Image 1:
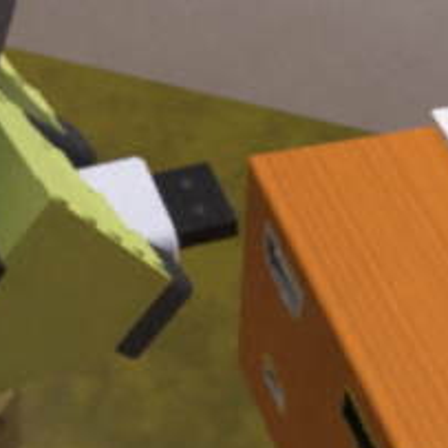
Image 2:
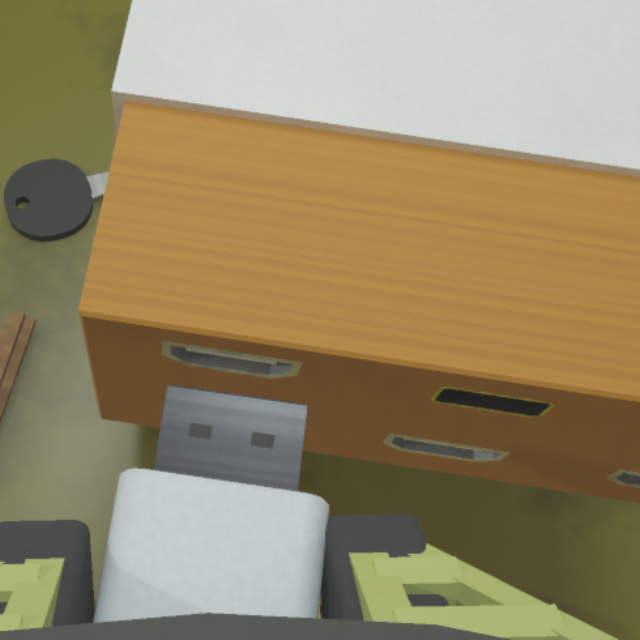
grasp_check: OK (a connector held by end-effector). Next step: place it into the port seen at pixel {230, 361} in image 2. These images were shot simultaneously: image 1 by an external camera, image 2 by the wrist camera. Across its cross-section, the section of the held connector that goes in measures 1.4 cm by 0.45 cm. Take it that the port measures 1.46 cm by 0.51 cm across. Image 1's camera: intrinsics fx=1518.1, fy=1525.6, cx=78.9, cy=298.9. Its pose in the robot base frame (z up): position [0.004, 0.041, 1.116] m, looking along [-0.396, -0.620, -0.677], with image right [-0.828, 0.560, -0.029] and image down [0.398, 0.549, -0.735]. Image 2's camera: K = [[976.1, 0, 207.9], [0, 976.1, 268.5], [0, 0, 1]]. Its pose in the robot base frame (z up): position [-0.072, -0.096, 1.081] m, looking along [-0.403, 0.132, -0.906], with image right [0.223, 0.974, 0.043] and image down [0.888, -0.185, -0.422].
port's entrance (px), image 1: [282, 275]
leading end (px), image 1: [224, 203]
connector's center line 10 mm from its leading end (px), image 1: [153, 219]
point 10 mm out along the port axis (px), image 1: [216, 287]
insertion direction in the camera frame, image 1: [0.97, -0.17, 0.14]
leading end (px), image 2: [237, 398]
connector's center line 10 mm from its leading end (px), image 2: [223, 497]
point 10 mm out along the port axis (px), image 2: [218, 441]
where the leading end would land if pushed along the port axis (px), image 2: [249, 311]
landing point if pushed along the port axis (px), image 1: [292, 191]

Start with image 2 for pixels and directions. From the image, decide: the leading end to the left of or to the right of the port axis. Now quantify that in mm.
1.4 mm right

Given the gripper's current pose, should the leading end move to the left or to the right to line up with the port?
left

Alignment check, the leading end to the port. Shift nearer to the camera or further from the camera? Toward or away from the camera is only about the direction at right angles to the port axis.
further

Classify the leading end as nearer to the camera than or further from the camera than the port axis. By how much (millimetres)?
16.2 mm nearer

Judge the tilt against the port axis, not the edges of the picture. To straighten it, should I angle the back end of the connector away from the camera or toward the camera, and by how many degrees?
Toward the camera, 4 degrees

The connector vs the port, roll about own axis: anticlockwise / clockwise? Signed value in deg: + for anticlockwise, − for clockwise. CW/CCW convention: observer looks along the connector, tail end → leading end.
3

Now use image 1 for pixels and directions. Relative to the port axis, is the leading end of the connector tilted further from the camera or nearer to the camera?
nearer

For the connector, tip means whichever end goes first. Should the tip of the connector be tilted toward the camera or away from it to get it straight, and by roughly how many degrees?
Away from the camera, 3°

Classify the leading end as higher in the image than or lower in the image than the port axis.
higher

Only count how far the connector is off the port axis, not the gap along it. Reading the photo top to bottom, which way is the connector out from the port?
Toward the top
